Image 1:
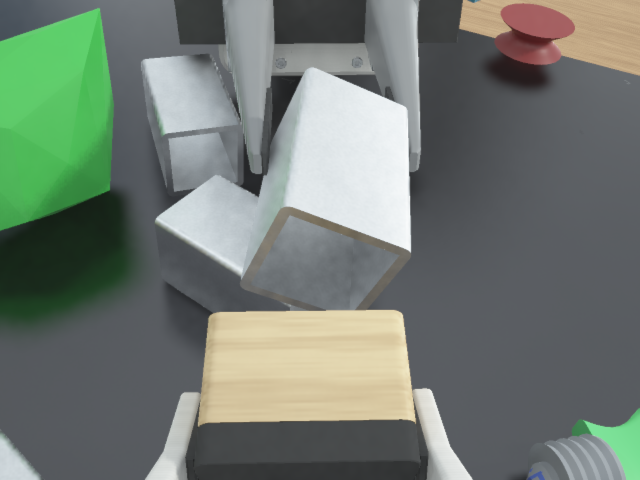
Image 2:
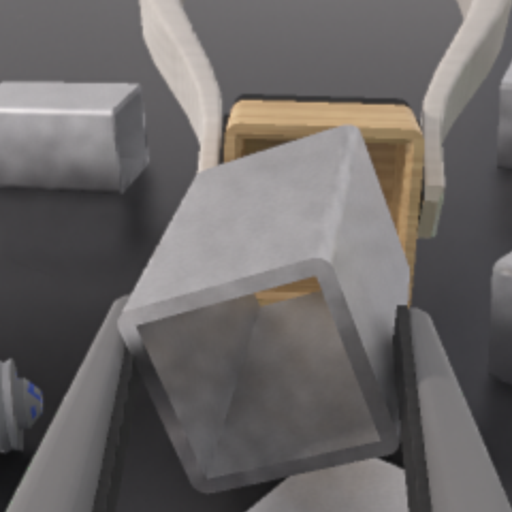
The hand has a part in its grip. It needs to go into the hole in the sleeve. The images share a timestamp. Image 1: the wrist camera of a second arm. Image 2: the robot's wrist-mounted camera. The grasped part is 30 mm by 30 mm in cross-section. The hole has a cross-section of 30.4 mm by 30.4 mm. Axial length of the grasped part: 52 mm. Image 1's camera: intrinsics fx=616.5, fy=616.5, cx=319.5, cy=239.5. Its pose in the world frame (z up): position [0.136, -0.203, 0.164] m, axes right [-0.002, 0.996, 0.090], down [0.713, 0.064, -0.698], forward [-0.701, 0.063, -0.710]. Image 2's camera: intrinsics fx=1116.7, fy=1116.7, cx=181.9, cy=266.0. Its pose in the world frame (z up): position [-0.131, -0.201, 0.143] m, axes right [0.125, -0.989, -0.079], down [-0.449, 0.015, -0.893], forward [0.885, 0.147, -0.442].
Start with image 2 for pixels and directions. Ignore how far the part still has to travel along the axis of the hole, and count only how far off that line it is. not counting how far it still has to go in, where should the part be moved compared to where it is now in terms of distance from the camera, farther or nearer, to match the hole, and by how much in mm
farther, 5.1 mm
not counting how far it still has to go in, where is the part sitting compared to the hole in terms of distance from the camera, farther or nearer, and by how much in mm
nearer, 5.1 mm
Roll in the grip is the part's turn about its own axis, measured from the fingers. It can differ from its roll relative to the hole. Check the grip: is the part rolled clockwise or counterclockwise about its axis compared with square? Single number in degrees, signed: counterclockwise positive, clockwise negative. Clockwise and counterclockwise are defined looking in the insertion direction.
23
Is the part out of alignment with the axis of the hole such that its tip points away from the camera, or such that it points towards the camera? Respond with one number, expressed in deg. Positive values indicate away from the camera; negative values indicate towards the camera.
-5
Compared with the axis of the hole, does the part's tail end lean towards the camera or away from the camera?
away
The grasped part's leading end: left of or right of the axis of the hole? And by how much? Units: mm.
left, 3.2 mm
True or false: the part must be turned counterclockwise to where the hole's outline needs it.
False
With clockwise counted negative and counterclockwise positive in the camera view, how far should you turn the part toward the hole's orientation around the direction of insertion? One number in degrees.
-22°
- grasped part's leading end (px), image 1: (321, 270)
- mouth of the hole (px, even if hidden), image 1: (306, 356)
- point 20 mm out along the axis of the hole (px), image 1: (305, 277)
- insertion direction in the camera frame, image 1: [0.02, 0.79, -0.61]
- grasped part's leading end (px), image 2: (301, 226)
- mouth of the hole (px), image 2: (319, 221)
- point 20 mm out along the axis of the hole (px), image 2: (321, 256)
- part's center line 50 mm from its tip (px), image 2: (260, 374)
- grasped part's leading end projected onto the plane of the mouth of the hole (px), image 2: (301, 196)
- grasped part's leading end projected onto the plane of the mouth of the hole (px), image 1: (323, 345)
